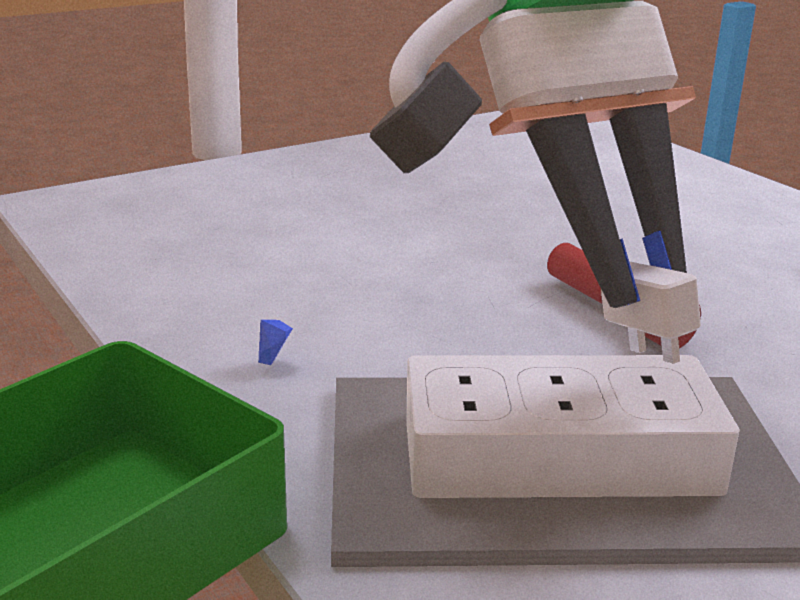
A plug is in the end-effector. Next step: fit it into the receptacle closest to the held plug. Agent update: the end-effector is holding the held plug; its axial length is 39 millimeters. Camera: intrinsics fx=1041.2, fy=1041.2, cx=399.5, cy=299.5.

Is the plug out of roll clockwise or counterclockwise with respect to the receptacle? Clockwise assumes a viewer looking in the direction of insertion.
Counterclockwise

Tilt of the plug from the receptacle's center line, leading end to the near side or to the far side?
Near side

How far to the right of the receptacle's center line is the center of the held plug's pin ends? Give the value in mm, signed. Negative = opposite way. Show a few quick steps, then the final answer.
Leading end at (654, 356), receptacle at (654, 392)
Gap along the axis ≈ 18.8 mm
Pushed straight in, it lands at (649, 392)
Its miss has a component of 4.7 px left
Scale that way ≈ 2.28 px/mm
Offset = 4.7 / 2.28 = 2.1 mm
Answer: -2.1

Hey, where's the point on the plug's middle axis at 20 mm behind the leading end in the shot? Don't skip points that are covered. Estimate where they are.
(650, 313)

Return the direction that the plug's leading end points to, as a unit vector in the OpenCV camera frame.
[0.16, 0.95, 0.27]
